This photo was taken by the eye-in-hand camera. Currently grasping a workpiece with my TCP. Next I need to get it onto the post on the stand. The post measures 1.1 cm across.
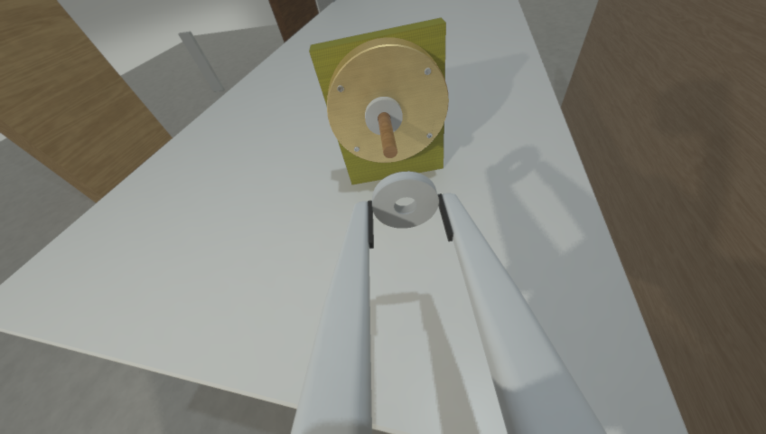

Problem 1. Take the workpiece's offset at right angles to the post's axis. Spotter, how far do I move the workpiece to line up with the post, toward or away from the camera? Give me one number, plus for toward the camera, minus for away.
-23.0 mm
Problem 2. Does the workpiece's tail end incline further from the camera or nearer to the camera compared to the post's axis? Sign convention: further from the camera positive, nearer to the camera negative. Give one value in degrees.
-3.1
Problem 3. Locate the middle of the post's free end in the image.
[390, 152]
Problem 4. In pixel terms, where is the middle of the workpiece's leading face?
[404, 197]
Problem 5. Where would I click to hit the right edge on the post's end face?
[397, 150]
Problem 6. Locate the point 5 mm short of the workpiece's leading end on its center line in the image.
[405, 204]
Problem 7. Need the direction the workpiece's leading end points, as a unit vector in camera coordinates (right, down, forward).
[-0.05, -0.71, 0.70]
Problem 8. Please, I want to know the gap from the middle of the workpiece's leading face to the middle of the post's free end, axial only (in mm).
73.2 mm
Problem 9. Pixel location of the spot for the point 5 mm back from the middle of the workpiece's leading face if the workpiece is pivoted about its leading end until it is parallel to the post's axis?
[405, 204]
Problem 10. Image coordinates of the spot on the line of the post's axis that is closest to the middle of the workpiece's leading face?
[404, 226]
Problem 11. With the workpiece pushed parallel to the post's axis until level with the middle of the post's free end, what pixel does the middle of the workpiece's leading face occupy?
[388, 124]
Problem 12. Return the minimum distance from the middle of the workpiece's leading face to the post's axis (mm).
23.2 mm
